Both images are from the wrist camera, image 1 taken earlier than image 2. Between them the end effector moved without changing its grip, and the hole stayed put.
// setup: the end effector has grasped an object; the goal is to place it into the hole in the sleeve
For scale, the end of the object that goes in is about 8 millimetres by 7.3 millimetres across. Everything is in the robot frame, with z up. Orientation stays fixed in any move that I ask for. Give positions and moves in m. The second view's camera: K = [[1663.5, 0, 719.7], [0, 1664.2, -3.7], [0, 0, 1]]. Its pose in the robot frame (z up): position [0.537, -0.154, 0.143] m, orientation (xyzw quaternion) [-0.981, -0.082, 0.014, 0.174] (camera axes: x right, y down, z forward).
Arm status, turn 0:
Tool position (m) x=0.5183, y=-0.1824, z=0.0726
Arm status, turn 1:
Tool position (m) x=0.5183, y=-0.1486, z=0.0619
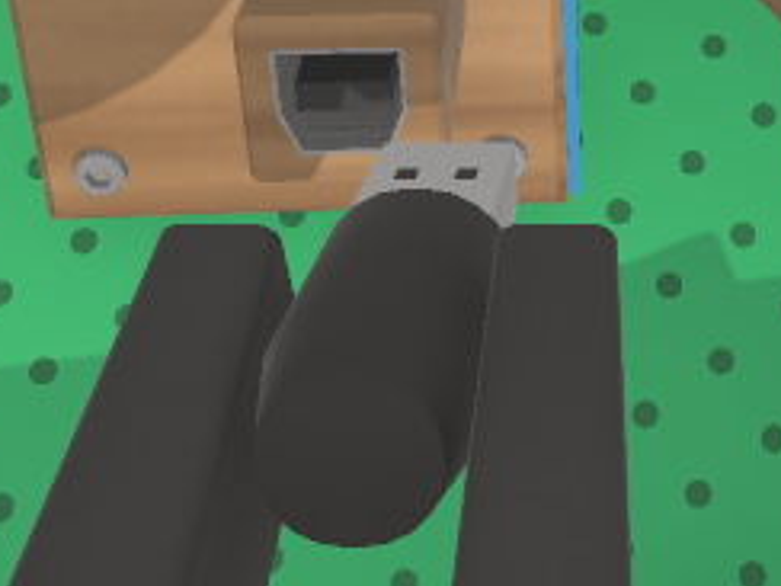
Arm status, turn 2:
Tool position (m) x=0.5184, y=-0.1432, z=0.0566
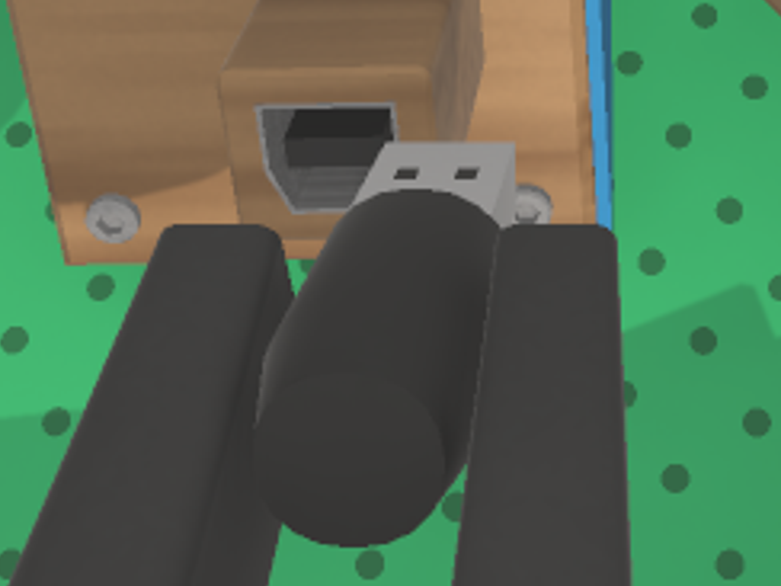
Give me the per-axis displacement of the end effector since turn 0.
x=0.0001, y=0.0392, z=-0.0160
